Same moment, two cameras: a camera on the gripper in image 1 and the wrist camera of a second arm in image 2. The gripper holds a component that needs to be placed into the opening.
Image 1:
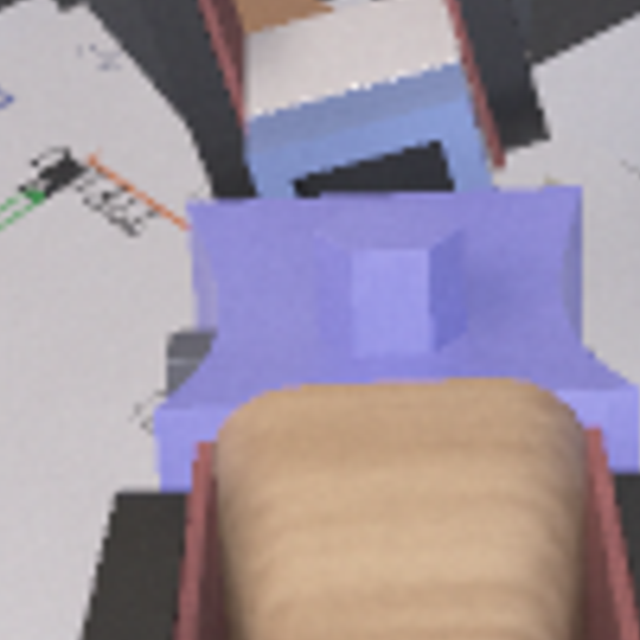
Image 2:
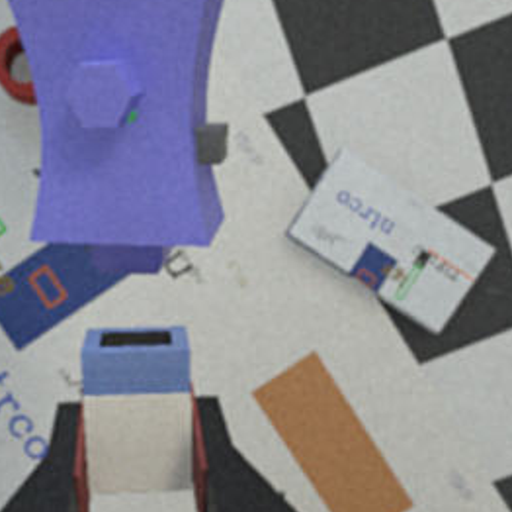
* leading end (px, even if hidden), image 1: (388, 283)
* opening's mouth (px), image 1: (381, 210)
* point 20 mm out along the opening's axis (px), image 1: (393, 341)
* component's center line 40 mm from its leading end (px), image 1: (403, 555)
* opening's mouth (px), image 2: (136, 338)
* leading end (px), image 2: (133, 267)
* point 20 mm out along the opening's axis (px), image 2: (131, 211)
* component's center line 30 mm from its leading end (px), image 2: (124, 55)
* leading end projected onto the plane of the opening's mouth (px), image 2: (136, 338)
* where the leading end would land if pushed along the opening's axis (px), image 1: (381, 211)
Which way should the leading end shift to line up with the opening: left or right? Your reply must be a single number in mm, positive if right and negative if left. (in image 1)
0.0
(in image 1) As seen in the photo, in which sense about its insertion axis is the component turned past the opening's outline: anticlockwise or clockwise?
clockwise
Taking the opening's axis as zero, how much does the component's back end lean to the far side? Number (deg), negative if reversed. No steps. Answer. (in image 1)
-6
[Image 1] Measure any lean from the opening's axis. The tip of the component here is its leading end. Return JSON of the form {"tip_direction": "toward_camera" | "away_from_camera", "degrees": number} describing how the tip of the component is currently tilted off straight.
{"tip_direction": "away_from_camera", "degrees": 6}
